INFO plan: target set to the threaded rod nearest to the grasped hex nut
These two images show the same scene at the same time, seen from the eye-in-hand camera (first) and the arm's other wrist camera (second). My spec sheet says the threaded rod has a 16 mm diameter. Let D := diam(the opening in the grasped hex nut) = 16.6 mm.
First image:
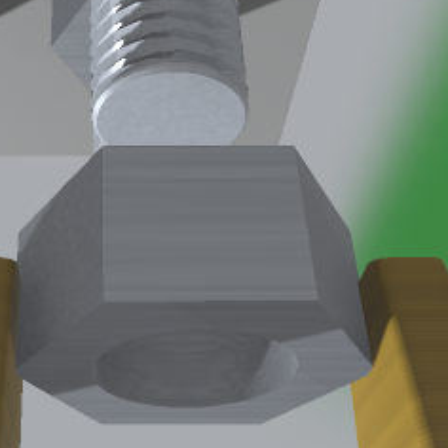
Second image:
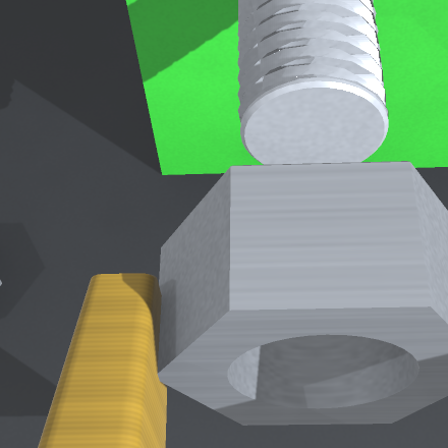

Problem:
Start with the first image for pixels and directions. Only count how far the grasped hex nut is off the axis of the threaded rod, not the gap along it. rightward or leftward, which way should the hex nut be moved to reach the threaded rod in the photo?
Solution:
leftward
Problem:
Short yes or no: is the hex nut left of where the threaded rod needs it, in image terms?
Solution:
No
